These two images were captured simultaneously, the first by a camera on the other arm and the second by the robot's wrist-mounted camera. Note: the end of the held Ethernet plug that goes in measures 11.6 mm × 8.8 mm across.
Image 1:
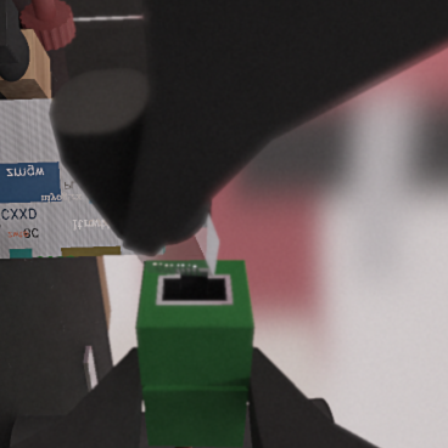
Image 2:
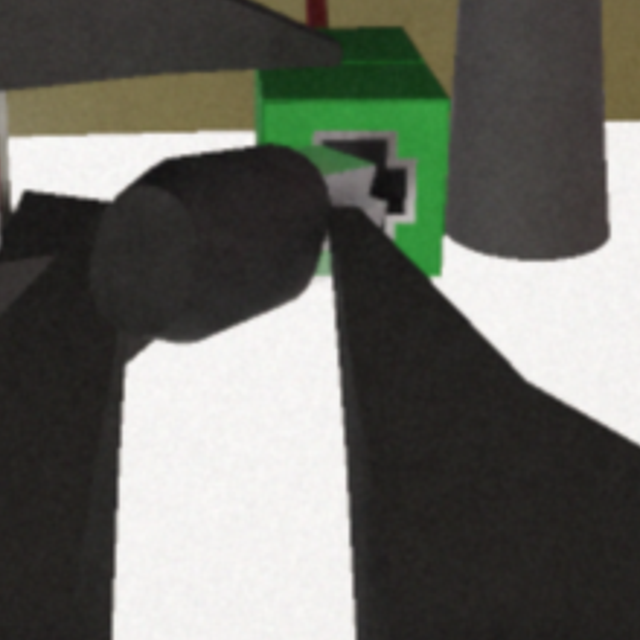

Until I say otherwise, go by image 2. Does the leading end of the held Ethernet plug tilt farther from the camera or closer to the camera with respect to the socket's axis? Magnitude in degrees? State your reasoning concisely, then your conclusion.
Leading end at (332, 208)
30 mm back along its center line: (190, 247)
If it were straight, that would be at (365, 349)
The difference has a component of 116.6 px closer to the camera
At about 11.69 px/mm, that's 116.6 / 11.69 = 10.0 mm
Its back end leans asin(10.0 / 30) = 19° that way, so its leading end points farther from the camera
Answer: Farther, 19°
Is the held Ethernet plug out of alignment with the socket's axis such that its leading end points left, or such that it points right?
Right
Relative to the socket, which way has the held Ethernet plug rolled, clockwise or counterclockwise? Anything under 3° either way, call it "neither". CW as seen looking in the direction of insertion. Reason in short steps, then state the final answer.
Across its leading end, its midline runs from (317, 261) to (347, 154)
Matched to the socket, that would run from (329, 264) to (335, 151)
So it's rolled about 13° clockwise
Answer: Clockwise
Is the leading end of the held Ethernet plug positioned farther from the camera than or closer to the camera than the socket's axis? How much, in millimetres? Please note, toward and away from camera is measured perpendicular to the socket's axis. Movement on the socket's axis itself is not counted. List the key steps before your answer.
Image 2: leading end at (332, 208), socket at (353, 191)
Image 1: leading end at (184, 258), socket at (194, 289)
Let g be the gap along the axis, d the offset away from image 2's camera, and s the offset to the right in image 2
s ≈ -2.7 mm
In image 2 it looks 1.1 mm out along the axis: 0.36 g + 0.93 d + 0.03 s = 1.1
In image 1 it looks 5.5 mm out along the axis: 0.78 g + 0.16 d + 0.6 s = 5.5
Solving: g = 9.6 mm, d = -2.5 mm
Answer: Closer, 2.5 mm
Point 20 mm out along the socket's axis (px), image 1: (193, 195)
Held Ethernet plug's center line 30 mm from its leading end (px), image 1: (123, 146)
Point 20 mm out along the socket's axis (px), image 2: (375, 265)
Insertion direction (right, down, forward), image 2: [0.07, -0.27, 0.96]
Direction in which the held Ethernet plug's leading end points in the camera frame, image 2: [0.52, -0.02, 0.86]
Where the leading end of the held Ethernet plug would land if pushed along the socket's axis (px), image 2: (324, 176)
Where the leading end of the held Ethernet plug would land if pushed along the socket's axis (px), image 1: (185, 300)
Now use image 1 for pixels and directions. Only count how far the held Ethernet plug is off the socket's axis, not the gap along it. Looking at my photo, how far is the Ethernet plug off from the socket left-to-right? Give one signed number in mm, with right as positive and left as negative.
-1.8 mm
